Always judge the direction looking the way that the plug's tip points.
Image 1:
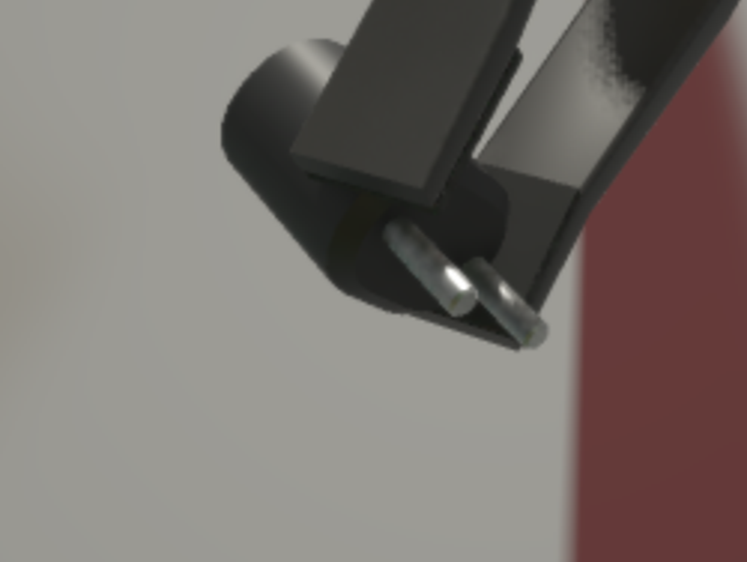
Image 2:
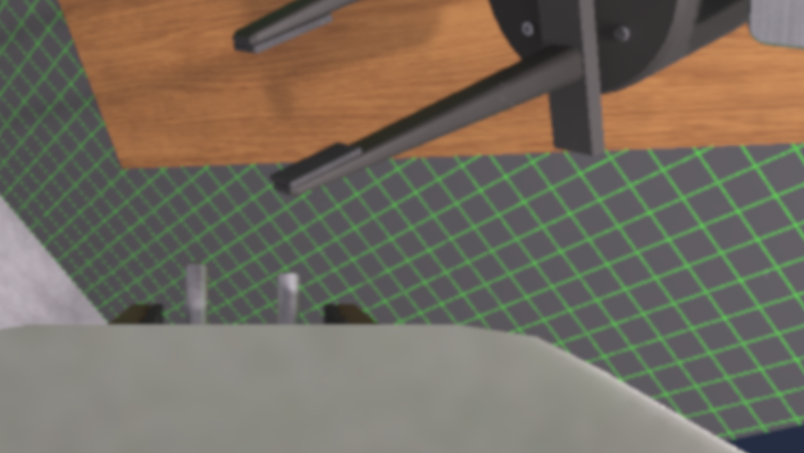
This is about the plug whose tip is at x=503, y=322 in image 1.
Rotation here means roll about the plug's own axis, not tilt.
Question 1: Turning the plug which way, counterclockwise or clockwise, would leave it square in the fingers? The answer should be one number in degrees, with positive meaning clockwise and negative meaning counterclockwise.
-17.2
